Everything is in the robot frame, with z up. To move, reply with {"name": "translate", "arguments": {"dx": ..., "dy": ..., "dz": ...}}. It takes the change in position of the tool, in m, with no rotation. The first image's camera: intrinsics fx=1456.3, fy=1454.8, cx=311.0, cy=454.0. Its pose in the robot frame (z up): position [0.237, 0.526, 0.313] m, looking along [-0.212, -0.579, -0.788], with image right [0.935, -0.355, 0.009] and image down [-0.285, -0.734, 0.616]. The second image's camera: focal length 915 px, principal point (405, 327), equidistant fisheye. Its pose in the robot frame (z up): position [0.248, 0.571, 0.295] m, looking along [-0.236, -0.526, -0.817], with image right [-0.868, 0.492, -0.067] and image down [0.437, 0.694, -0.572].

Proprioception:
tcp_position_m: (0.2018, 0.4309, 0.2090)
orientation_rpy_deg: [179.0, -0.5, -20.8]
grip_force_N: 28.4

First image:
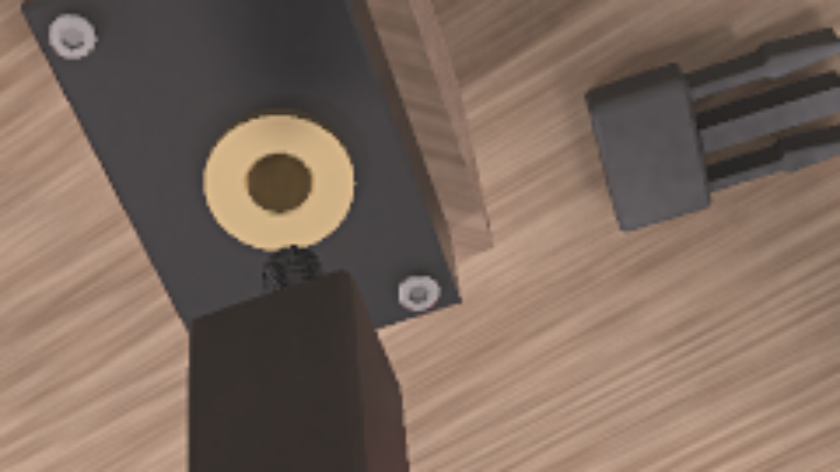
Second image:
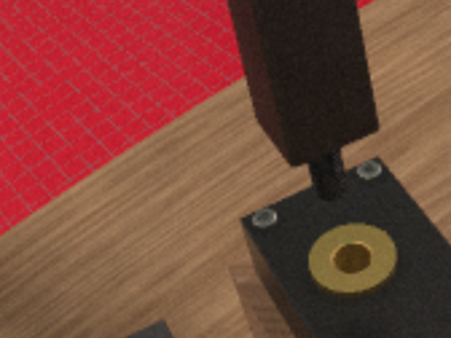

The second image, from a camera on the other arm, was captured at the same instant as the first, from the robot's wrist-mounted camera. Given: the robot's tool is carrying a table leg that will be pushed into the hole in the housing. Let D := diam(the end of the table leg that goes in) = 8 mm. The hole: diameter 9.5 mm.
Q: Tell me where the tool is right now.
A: (0.2018, 0.4309, 0.2090)
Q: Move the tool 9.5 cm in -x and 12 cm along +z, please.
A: {"name": "translate", "arguments": {"dx": -0.0950, "dy": 0.0000, "dz": 0.1200}}
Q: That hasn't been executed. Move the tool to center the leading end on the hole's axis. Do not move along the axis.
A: {"name": "translate", "arguments": {"dx": -0.0023, "dy": -0.0005, "dz": 0.0000}}
